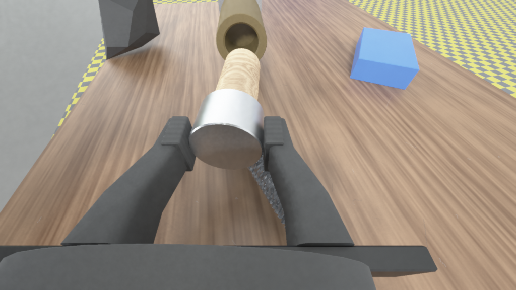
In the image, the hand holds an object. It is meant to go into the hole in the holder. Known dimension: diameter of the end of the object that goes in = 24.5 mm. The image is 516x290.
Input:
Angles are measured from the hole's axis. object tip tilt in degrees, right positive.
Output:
7

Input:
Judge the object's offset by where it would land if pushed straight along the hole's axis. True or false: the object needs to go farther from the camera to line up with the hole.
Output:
False

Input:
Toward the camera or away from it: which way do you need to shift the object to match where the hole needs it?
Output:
Toward

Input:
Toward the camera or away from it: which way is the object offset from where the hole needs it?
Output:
Away
